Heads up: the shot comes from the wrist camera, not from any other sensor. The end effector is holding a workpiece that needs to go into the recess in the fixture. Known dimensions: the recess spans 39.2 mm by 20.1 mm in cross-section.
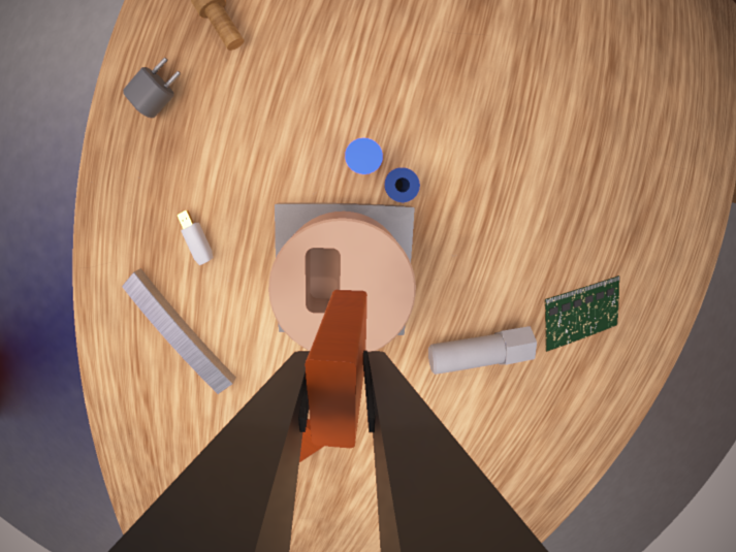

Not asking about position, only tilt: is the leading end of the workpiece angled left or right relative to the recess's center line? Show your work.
Leading end at (349, 328)
30 mm back along its center line: (340, 372)
If it were straight, that would be at (350, 367)
The difference has a component of 9.7 px left
At about 3.15 px/mm, that's 9.7 / 3.15 = 3.1 mm
Its back end leans asin(3.1 / 30) = 6° that way, so its leading end points right
So: Right
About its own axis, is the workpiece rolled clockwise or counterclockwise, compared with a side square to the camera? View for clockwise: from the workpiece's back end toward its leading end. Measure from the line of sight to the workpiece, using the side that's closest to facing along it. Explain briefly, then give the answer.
Across its leading end, its midline runs from (333, 327) to (366, 328)
Square to the camera, that would run from (333, 324) to (366, 331)
So it's rolled about 11° counterclockwise
So: Counterclockwise
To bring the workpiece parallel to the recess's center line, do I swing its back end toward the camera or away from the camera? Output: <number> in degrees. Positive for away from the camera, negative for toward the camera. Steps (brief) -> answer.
If it were straight, the workpiece would be seen about 24° from end-on
It's seen about 29° from end-on
Its back end leans 29 - 24 = 5° away from the camera, so its leading end points toward the camera
So: -5
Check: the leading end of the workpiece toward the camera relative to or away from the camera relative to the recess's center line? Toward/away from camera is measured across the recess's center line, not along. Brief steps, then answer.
Leading end at (349, 328), recess at (322, 281)
Gap along the axis ≈ 65.0 mm
Pushed straight in, it lands at (348, 281)
Its miss has a component of 3.2 px toward the camera
Scale that way ≈ 1.67 px/mm
Offset = 3.2 / 1.67 = 1.9 mm
So: Toward
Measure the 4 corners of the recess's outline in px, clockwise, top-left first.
(305, 247), (341, 248), (339, 313), (305, 312)
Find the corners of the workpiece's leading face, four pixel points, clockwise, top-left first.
(332, 289), (367, 290), (365, 362), (334, 361)
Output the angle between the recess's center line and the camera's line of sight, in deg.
17°
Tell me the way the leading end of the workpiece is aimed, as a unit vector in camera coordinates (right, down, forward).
[0.11, -0.40, 0.91]
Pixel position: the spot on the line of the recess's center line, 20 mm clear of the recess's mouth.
(320, 292)
